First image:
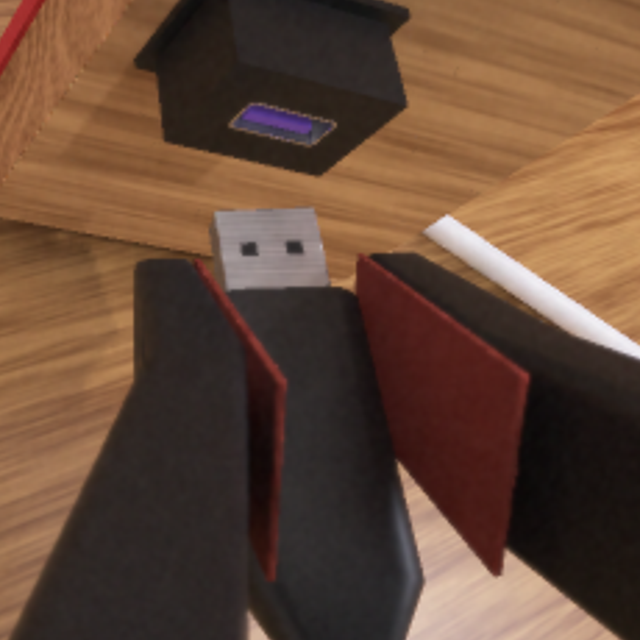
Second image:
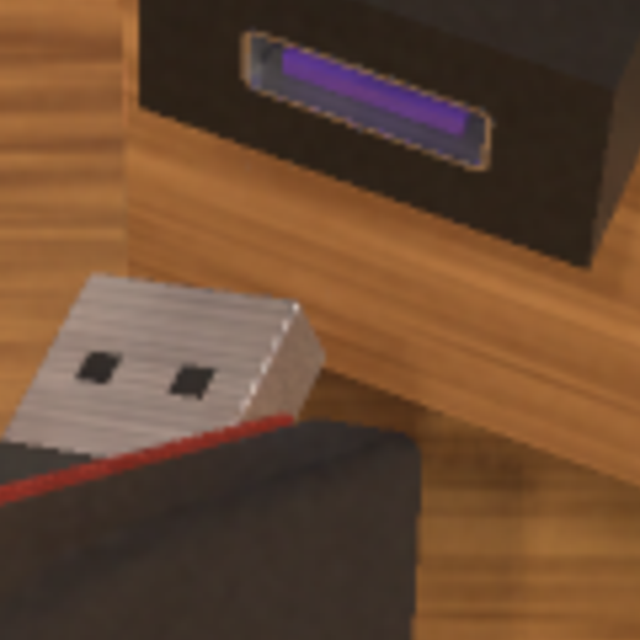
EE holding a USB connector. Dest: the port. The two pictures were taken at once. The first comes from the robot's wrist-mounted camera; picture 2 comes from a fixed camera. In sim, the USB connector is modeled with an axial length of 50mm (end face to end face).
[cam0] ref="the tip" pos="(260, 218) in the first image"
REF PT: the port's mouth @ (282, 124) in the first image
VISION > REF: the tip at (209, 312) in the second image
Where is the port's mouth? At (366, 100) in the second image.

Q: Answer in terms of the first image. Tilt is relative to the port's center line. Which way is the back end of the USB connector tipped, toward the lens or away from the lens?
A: Toward the lens

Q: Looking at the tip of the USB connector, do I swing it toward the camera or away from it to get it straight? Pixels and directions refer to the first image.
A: Toward

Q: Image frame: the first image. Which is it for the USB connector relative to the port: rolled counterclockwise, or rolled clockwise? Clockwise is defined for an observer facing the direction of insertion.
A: counterclockwise

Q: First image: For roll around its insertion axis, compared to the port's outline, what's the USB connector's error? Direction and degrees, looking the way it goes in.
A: Counterclockwise 23.1°

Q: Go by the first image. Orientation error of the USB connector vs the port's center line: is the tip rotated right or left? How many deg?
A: left, 1.4°

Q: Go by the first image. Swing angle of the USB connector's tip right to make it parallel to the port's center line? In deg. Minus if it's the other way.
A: 1.4
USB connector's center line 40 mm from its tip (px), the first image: (322, 551)
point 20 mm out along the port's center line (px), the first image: (308, 266)
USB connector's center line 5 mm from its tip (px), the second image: (167, 392)
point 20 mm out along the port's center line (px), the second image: (205, 429)
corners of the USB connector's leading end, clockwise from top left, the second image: (89, 269), (300, 298), (330, 356), (121, 326)
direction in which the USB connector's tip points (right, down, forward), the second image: [0.44, -0.76, 0.48]
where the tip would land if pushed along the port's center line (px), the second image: (306, 114)
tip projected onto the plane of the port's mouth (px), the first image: (247, 134)
